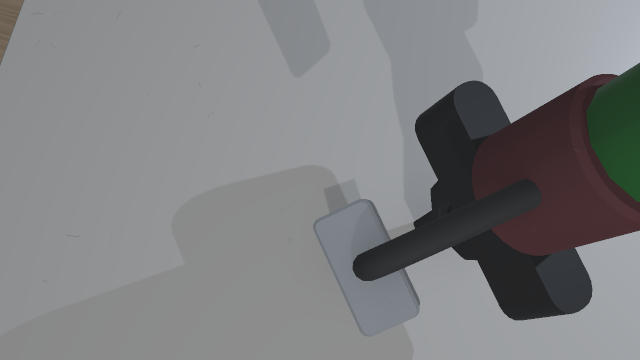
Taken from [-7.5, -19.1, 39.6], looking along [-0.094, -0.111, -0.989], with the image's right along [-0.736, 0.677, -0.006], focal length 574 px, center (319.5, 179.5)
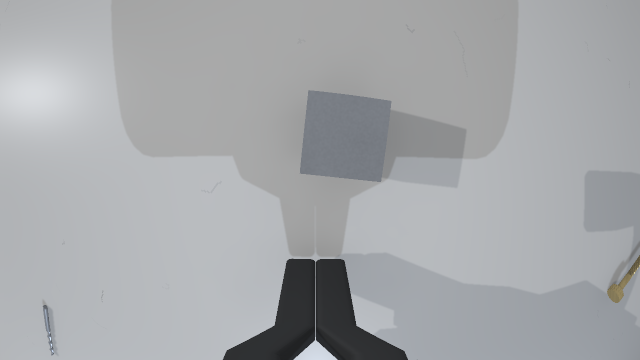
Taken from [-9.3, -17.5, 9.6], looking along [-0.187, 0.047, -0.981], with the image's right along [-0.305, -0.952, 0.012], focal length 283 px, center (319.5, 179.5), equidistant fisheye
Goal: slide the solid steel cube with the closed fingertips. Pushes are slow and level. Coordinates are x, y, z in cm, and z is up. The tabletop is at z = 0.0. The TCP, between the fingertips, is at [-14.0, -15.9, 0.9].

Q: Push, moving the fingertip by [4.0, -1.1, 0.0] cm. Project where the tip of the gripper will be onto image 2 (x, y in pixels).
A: [308, 151]

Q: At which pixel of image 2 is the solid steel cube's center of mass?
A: [342, 135]

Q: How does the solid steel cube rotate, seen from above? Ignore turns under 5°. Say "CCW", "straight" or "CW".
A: CW
